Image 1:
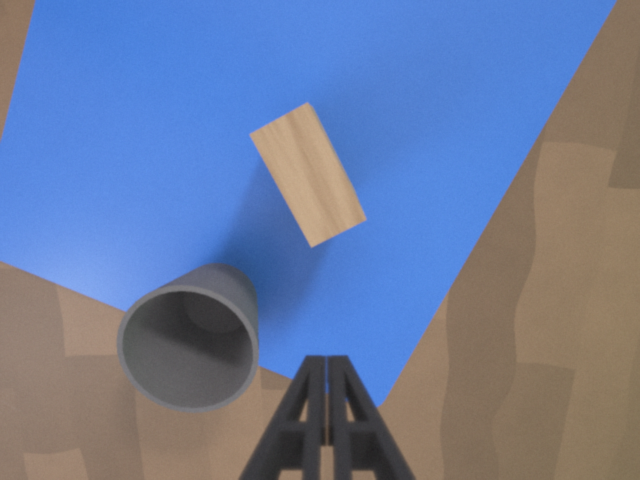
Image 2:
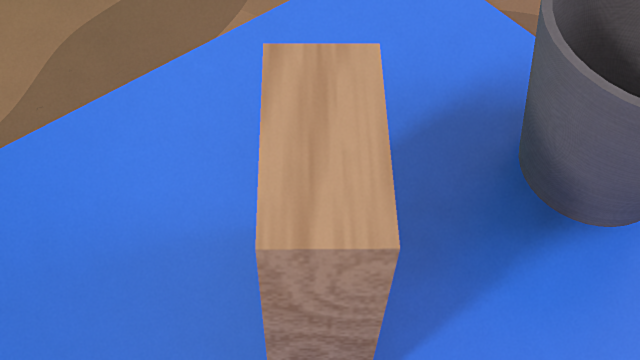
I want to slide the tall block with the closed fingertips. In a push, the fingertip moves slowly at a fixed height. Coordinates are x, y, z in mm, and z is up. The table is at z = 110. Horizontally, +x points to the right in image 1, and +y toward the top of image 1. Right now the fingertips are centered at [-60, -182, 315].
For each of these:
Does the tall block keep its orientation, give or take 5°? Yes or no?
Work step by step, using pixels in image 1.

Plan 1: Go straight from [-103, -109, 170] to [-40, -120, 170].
Center of mass: [312, 167]
Path: [246, 95] to [362, 115]
Looking along the push, its line passes 34 mm left of the center of mass.
Pushing on the left turns it clockwise.
Answer: No
